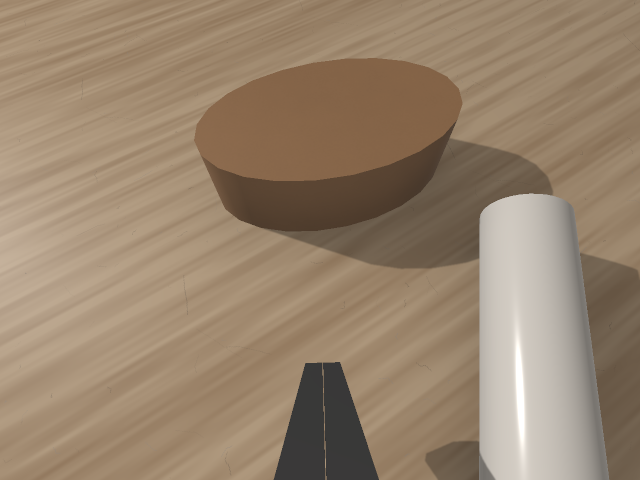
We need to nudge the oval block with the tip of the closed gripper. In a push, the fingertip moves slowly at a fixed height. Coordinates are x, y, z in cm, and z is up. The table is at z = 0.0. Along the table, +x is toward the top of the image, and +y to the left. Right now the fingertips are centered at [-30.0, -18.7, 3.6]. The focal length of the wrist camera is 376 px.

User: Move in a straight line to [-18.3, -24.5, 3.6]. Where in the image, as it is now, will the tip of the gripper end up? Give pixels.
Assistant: [451, 101]

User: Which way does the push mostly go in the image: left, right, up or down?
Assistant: up

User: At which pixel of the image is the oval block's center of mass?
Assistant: [330, 146]

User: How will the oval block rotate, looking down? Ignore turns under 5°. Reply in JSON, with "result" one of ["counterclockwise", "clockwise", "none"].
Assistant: {"result": "counterclockwise"}

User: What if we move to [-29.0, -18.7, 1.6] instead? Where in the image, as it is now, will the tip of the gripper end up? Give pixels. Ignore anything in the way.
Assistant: [321, 358]

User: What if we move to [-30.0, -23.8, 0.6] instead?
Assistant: [458, 388]

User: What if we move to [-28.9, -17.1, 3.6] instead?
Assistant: [272, 345]
